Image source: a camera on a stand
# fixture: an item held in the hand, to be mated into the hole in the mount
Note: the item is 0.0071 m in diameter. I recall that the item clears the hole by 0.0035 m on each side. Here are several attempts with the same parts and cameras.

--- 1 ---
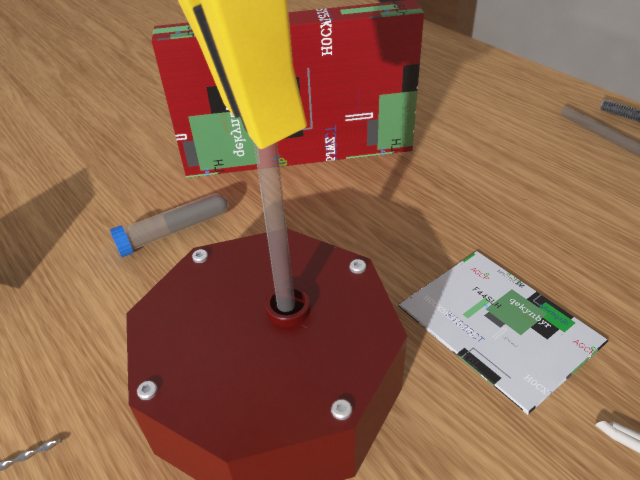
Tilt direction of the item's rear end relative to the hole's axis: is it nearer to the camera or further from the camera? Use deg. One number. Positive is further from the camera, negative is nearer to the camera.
0
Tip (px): (286, 304)
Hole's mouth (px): (287, 301)
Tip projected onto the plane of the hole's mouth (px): (286, 305)

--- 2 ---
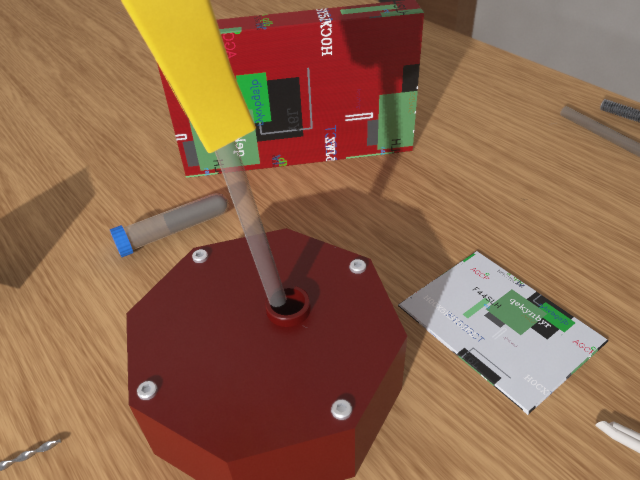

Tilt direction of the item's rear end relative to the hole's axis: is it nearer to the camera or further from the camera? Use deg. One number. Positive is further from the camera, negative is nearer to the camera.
-1
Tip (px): (277, 299)
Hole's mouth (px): (287, 301)
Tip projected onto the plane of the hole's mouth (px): (277, 300)

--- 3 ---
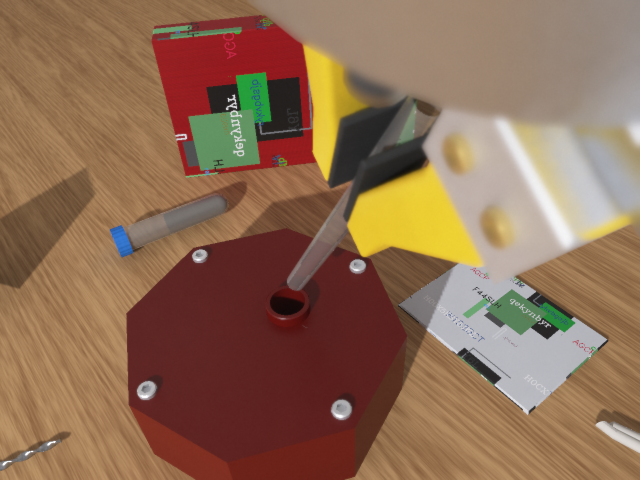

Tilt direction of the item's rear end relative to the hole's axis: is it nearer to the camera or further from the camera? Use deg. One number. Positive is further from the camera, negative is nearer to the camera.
-29
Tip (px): (296, 281)
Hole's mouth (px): (287, 301)
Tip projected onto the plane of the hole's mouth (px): (298, 305)

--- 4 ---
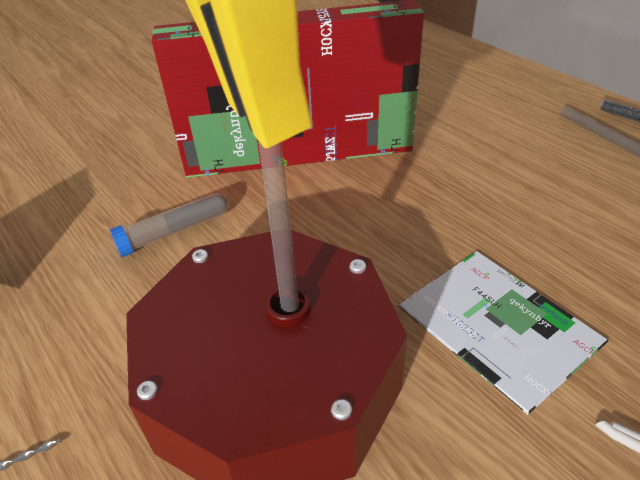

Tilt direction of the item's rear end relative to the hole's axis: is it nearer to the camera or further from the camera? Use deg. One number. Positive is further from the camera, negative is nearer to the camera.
0
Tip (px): (289, 305)
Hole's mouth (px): (287, 301)
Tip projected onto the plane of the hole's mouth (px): (289, 305)

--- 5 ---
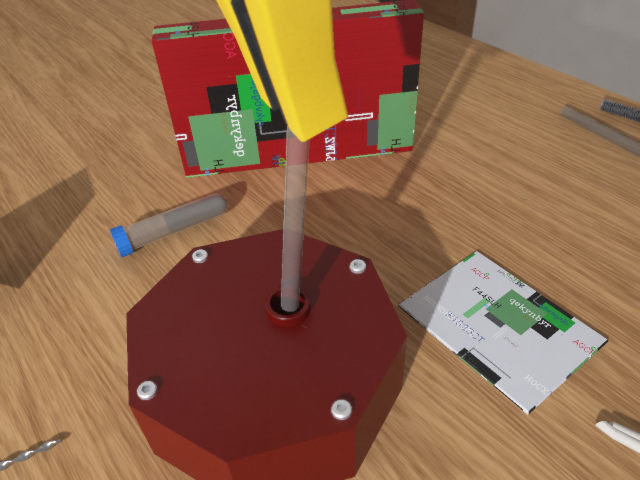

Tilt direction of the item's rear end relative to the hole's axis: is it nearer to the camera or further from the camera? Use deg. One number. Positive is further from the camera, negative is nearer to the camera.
1
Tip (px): (289, 304)
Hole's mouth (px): (287, 301)
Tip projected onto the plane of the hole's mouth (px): (290, 309)

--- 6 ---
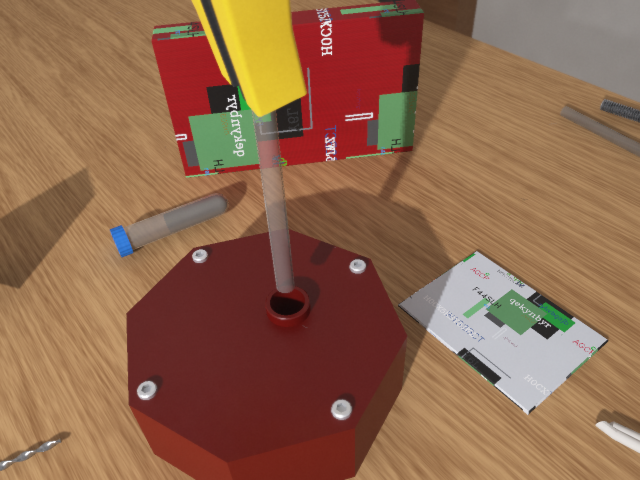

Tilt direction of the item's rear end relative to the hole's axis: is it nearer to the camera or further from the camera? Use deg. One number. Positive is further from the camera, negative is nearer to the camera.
0
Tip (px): (285, 286)
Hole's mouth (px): (287, 301)
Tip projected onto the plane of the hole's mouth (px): (287, 301)

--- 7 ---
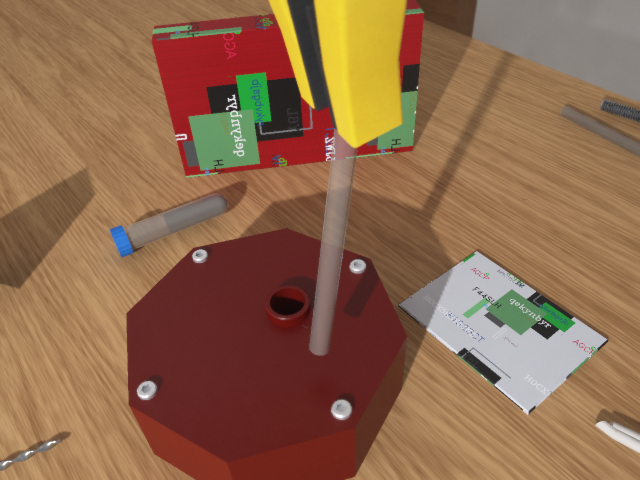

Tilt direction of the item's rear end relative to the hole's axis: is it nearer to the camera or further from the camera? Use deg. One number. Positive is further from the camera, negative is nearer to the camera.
11
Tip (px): (319, 348)
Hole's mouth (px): (287, 301)
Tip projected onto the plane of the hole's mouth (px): (320, 363)

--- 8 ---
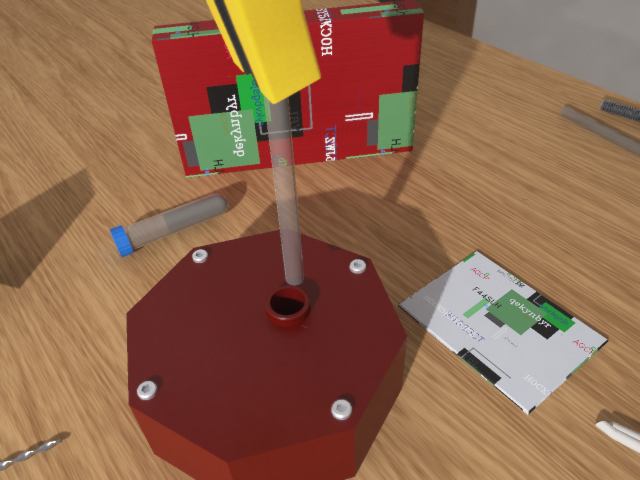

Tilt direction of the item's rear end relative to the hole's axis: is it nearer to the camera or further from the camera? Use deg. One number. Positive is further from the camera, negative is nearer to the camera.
0
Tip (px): (294, 278)
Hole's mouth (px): (287, 301)
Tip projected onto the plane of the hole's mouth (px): (297, 301)
